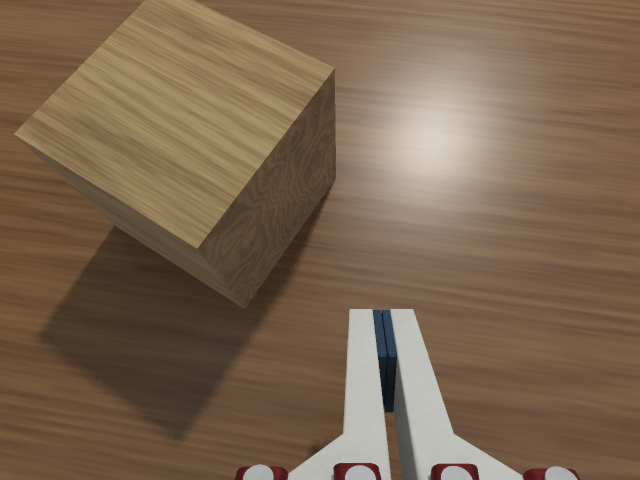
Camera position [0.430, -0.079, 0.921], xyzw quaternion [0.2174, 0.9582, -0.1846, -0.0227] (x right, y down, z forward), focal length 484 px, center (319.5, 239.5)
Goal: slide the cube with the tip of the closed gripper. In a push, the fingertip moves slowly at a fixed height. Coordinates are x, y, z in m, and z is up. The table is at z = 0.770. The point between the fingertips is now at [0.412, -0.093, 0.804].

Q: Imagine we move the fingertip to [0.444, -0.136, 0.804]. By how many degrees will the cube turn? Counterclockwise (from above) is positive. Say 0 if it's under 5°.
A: -21

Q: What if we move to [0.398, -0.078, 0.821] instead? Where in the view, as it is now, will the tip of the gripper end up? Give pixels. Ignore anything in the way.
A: [483, 362]

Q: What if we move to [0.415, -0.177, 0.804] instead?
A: [240, 86]
